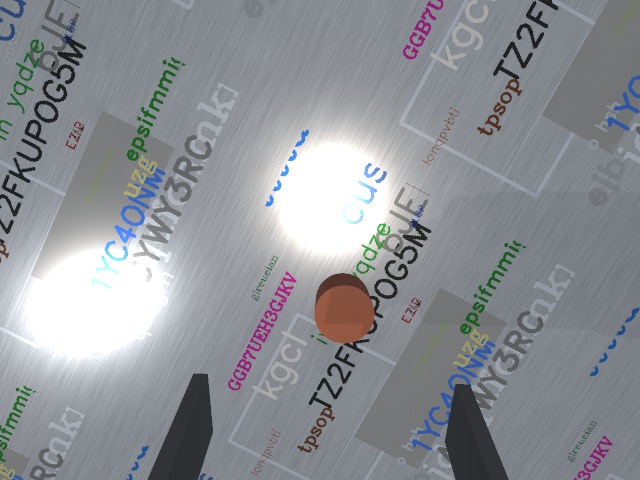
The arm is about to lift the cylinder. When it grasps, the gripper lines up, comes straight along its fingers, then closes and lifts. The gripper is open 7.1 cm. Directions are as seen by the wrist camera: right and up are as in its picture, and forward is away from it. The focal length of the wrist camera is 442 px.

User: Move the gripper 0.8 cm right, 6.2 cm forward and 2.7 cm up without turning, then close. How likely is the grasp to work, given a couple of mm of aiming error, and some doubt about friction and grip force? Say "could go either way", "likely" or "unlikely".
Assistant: likely
